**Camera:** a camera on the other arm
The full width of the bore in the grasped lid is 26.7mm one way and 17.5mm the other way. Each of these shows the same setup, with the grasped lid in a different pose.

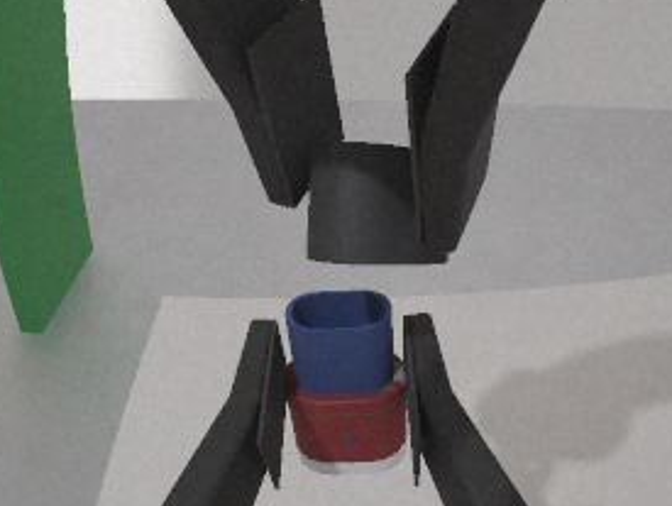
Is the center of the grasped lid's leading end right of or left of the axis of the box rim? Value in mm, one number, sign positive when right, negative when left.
9.5
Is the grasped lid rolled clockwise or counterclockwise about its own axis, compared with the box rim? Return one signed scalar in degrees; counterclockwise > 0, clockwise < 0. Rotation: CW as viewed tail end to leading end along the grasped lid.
33
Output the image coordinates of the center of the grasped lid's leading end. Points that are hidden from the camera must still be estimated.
[378, 261]
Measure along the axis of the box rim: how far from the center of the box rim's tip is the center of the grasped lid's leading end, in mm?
21.2 mm

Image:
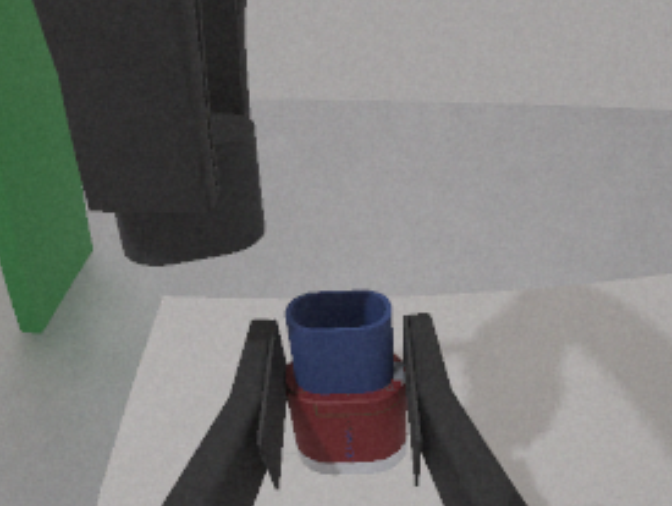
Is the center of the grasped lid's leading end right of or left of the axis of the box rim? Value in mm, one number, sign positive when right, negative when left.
-28.9
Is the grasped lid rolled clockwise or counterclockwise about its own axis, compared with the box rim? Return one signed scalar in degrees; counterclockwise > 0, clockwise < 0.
22
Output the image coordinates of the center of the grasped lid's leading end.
[193, 236]
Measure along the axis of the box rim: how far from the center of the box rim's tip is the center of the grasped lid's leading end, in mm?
27.9 mm

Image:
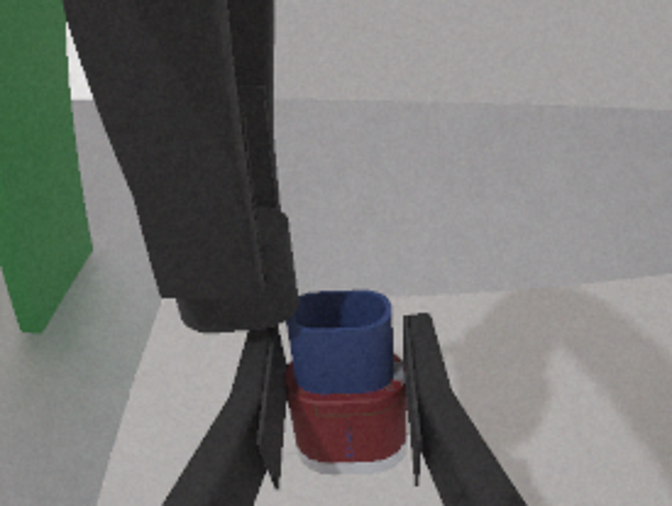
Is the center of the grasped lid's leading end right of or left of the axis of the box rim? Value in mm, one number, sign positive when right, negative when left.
-23.5
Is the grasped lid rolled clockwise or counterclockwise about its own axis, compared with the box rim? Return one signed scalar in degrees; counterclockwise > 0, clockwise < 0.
9
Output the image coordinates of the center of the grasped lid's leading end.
[239, 306]
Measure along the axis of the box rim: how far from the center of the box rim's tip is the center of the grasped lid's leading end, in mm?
1.2 mm
